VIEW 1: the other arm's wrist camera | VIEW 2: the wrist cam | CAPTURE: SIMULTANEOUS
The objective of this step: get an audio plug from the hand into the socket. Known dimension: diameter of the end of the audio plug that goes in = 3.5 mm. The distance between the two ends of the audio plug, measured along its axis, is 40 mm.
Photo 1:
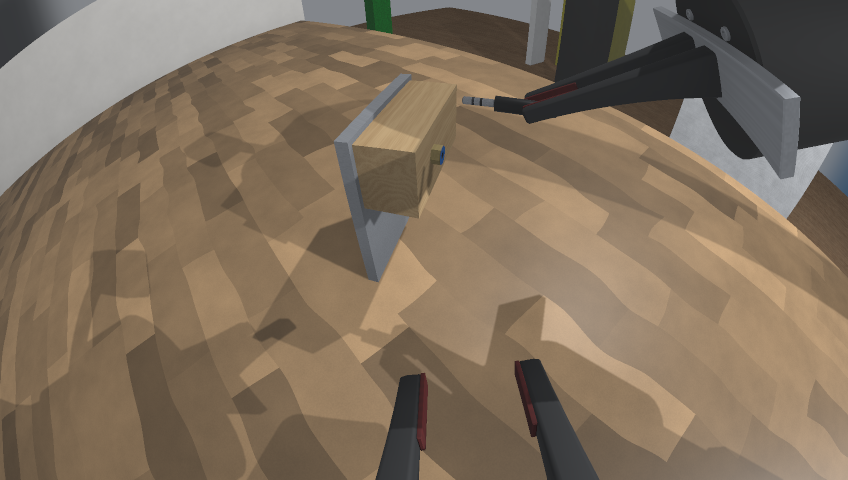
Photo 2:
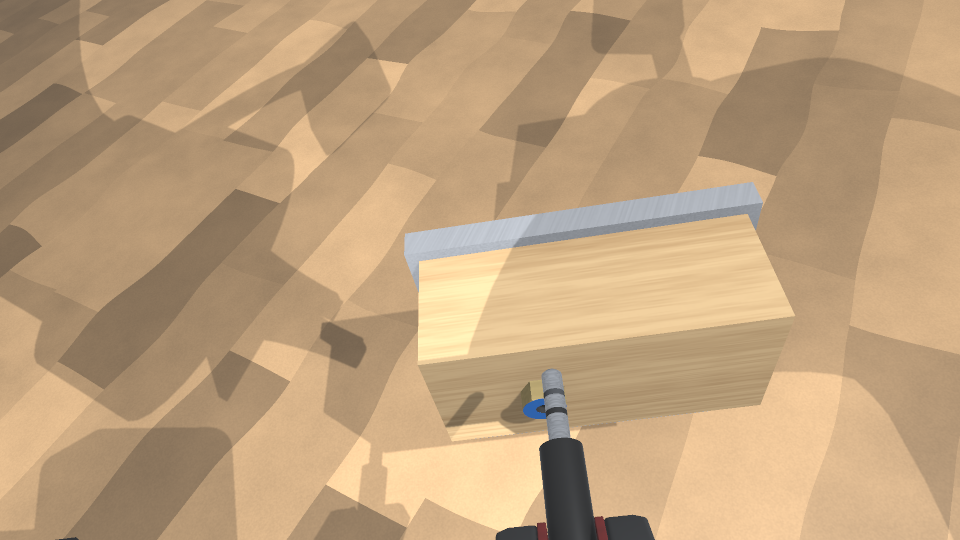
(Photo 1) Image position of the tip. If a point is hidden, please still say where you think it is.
(462, 100)

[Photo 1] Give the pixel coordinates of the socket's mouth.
(442, 155)

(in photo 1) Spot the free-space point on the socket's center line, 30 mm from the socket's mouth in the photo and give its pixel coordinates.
(504, 165)

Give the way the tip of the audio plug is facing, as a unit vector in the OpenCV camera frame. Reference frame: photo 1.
[-0.95, -0.18, 0.26]

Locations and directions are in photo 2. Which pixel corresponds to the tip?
(551, 372)

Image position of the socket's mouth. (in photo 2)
(544, 408)

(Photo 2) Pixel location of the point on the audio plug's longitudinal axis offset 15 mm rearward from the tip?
(561, 453)

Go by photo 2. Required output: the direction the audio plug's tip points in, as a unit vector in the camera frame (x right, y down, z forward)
[-0.03, -0.74, 0.67]

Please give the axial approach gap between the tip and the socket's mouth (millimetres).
8

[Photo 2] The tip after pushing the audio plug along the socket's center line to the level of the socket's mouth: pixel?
(545, 332)

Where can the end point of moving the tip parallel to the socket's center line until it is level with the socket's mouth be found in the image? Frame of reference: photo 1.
(443, 97)

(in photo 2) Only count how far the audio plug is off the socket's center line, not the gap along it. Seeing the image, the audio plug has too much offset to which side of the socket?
The right

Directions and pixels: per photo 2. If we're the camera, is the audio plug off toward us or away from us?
toward us

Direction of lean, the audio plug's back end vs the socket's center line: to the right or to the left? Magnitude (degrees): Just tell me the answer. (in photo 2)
0.8° left

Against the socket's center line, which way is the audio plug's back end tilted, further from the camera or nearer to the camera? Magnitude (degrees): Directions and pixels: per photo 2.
2.2° nearer

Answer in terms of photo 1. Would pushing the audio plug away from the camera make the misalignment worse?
No
